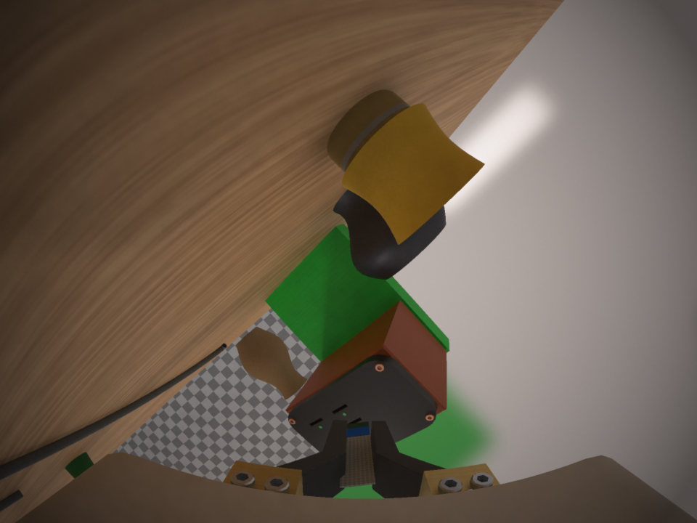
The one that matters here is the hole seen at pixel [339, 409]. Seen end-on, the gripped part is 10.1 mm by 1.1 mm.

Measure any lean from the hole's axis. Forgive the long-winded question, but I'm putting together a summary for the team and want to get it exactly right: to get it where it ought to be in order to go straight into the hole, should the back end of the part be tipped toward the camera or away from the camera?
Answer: Away
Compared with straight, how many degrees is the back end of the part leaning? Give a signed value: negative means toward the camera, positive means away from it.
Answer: -19°
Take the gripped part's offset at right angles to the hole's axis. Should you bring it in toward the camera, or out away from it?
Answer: Out away from it
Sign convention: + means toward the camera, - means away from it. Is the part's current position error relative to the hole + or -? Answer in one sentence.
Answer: The error is +.
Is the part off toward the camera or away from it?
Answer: toward
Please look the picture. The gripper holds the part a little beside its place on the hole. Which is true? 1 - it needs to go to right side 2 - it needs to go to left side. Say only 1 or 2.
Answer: 2
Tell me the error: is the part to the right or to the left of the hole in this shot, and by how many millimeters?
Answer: To the right, 9.6 millimeters
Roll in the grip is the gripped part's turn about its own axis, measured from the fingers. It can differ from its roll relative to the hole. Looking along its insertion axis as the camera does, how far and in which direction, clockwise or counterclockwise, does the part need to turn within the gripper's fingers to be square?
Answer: It needs to turn 11° clockwise in the fingers.
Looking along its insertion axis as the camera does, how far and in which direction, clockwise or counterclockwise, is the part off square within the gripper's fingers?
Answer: It's 11° counterclockwise off square in the fingers.
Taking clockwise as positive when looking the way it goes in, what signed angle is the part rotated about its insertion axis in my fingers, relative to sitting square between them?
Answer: -11°
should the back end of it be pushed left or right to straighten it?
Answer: left
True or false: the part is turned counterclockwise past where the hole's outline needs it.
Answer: False
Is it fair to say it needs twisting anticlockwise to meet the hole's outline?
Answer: Yes
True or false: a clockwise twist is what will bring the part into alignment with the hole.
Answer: False
